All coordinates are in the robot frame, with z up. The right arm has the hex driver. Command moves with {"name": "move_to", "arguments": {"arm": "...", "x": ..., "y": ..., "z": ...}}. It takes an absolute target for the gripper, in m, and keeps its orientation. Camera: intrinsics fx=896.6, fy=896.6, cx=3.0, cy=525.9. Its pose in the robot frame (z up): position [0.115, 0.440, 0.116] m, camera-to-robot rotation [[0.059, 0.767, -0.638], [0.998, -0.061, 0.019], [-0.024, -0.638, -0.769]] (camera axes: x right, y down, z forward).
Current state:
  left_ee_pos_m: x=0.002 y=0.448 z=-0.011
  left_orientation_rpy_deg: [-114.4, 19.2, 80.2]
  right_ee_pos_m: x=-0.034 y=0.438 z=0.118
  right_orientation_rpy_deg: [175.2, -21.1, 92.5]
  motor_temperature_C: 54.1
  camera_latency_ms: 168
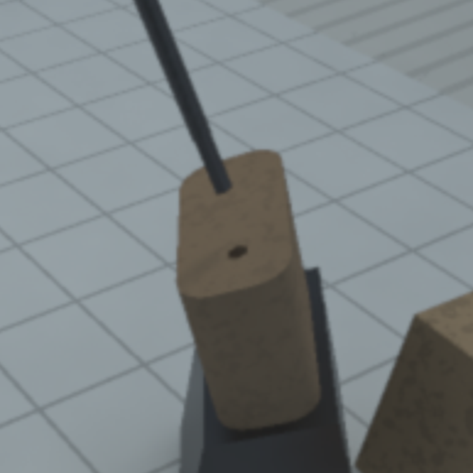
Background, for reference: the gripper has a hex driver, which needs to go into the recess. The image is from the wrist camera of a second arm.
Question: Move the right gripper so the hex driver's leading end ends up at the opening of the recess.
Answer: {"name": "move_to", "arguments": {"arm": "right", "x": -0.030, "y": 0.441, "z": 0.109}}
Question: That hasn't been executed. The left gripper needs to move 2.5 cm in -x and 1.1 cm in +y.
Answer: {"name": "move_to", "arguments": {"arm": "left", "x": -0.023, "y": 0.459, "z": -0.011}}
